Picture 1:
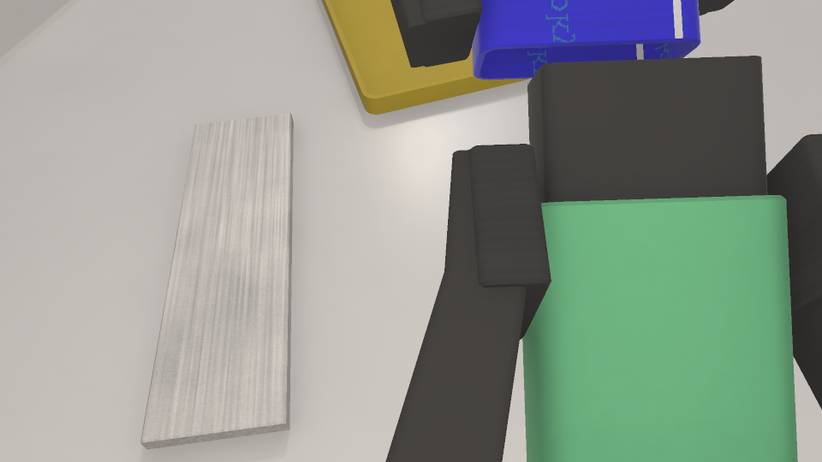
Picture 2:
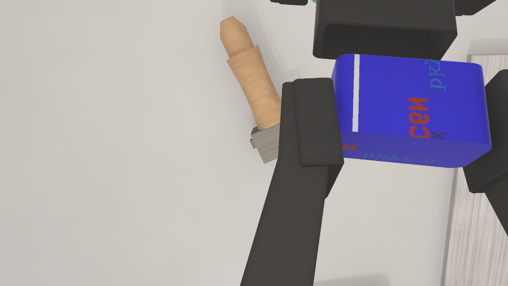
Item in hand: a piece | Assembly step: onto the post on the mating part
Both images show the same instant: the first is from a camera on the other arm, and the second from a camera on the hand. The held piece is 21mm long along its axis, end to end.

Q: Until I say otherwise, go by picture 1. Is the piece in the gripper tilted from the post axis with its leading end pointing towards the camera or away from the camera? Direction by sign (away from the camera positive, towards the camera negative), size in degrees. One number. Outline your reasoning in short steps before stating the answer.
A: Leading end at [580, 61]
10 mm back along its center line: [577, 4]
If it were straight, that would be at [577, 3]
The difference has a component of 0.7 px away from the camera
At about 2.17 px/mm, that's 0.7 / 2.17 = 0.3 mm
Its back end leans asin(0.3 / 10) = 2° that way, so its leading end points towards the camera
Final answer: -2
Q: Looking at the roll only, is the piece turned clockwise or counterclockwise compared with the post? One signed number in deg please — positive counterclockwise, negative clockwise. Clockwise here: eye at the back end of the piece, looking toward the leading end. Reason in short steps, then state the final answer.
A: Across its leading end, its midline runs from [475, 65] to [684, 58]
Matched to the post, that would run from [475, 65] to [684, 58]
So it's rolled about 0°
Final answer: 0
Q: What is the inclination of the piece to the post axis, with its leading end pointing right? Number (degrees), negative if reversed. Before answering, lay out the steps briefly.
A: Leading end at [580, 61]
10 mm back along its center line: [577, 4]
If it were straight, that would be at [577, 3]
The difference has a component of 0.7 px left
At about 6.16 px/mm, that's 0.7 / 6.16 = 0.1 mm
Its back end leans asin(0.1 / 10) = 1° that way, so its leading end points right
Final answer: 1
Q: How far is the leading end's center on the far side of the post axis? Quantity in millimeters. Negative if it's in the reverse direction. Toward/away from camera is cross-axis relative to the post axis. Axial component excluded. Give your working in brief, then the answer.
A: Picture 1: leading end at [580, 61], post at [637, 73]
Picture 2: leading end at [400, 76], post at [380, 45]
Let g be the gap along the axis, d the offset away from picture 1's camera, and s the offset to the right in picture 1
s ≈ -8.8 mm
In picture 1 it looks 3.0 mm out along the axis: 0.97 g - 0.24 d - 0.01 s = 3.0
In picture 2 it looks 8.4 mm out along the axis: 0.79 g + 0.52 d - 0.33 s = 8.4
Solving: g = 4.1 mm, d = 4.4 mm
Final answer: 4.4
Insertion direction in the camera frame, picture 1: [0.03, 1.00, -0.02]
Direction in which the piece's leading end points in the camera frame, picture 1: [0.03, 1.00, -0.06]
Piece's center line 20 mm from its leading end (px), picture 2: [402, 147]
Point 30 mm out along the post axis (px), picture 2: [381, 155]
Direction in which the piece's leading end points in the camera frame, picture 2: [0.12, -0.93, 0.36]
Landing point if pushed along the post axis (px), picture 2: [400, 63]
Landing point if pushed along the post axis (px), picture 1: [580, 85]
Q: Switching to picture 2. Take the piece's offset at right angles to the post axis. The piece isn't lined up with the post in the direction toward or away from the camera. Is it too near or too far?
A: Too far
